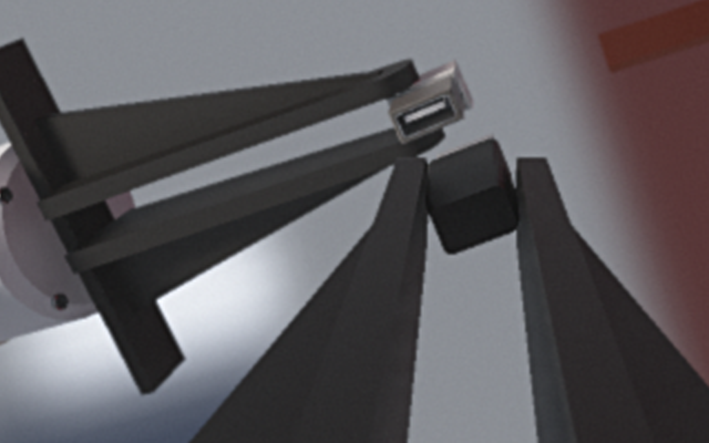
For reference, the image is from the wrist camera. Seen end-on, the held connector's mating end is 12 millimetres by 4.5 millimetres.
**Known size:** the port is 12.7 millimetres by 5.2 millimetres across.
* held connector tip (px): (468, 153)
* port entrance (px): (426, 116)
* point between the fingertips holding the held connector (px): (471, 191)
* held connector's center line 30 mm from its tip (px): (472, 201)
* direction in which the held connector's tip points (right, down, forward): [0.00, -0.15, 0.99]
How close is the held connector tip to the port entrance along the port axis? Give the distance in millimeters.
Unclear when looking along the axis: roughly 21 to 44 mm. A look from the side would help.
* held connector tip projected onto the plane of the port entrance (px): (468, 119)
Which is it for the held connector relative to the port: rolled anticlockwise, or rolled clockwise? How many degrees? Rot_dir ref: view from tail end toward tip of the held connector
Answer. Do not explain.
clockwise, 2 deg
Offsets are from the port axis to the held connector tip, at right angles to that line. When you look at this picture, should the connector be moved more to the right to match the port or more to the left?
left
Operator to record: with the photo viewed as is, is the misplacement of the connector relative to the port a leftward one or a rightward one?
Rightward
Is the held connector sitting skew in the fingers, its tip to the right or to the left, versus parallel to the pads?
left
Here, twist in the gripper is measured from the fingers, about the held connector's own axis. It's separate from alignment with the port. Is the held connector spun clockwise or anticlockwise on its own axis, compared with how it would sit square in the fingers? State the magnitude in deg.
anticlockwise, 21 deg
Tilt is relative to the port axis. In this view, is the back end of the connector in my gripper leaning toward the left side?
No
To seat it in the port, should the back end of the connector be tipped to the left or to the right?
left
